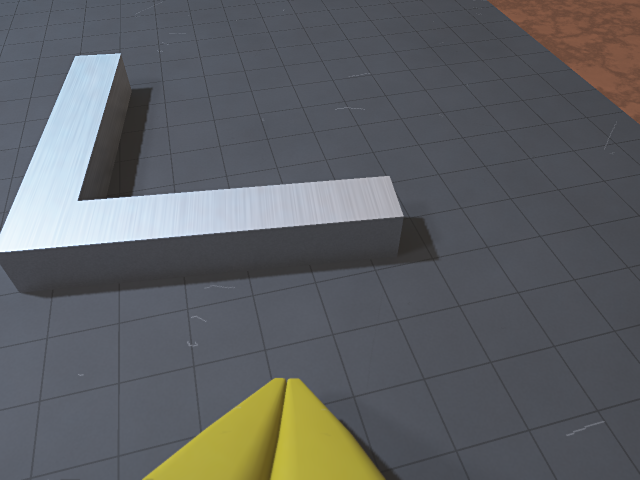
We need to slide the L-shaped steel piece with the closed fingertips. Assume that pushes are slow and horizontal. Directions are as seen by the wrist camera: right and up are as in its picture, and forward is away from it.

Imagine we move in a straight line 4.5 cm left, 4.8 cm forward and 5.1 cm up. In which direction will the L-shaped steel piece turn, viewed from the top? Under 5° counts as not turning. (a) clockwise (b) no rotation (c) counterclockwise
b
